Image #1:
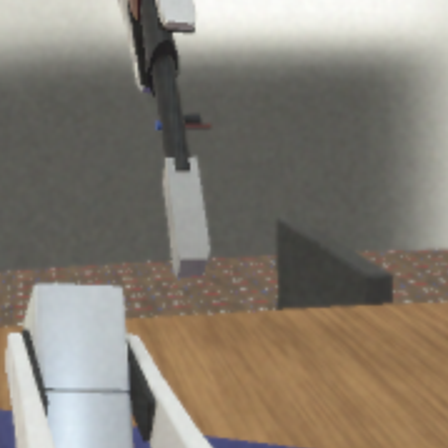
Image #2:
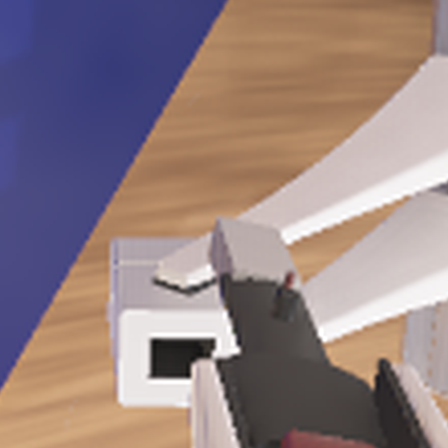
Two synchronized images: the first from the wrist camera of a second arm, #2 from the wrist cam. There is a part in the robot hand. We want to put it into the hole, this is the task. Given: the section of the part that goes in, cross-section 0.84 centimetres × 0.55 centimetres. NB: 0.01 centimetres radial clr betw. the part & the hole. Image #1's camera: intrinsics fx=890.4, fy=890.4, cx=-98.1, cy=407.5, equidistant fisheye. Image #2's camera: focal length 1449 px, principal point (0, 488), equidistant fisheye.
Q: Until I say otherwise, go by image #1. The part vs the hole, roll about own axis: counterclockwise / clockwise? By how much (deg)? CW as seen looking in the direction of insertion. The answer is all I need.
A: clockwise, 10°

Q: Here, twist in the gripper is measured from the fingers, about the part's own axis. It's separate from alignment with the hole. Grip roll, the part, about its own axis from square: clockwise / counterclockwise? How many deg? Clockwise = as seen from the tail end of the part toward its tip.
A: clockwise, 10°

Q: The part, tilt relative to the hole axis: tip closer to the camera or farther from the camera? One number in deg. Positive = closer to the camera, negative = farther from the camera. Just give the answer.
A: 0

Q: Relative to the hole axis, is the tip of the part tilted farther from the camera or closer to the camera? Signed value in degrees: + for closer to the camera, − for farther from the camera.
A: 0

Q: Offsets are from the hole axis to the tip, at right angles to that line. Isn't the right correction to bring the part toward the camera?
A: No

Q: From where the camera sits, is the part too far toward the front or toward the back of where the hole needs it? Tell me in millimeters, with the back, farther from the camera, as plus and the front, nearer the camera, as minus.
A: -1 mm

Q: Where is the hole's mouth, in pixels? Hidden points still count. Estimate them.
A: (70, 307)

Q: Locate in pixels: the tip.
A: (192, 268)

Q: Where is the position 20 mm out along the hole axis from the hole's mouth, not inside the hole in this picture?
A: (64, 206)

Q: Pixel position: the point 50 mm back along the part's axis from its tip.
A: (158, 44)

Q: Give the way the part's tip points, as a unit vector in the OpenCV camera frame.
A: [-0.02, 0.95, -0.30]

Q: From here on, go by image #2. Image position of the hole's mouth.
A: (181, 358)

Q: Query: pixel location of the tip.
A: (241, 237)

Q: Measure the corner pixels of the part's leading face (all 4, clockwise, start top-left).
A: (220, 216), (271, 226), (262, 258), (212, 248)

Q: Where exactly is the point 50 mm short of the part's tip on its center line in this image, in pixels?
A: (304, 413)

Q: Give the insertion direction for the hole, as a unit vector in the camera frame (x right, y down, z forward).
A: [0.02, -0.51, 0.86]

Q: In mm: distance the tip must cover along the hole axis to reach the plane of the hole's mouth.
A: 5 mm

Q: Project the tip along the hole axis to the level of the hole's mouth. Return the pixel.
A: (236, 224)

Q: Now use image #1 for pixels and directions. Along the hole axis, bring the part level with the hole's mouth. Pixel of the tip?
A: (195, 295)

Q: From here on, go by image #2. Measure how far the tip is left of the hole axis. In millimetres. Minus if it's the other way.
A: -12

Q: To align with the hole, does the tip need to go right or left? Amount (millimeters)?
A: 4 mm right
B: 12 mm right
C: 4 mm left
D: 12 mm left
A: D

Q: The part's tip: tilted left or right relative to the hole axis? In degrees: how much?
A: 0°
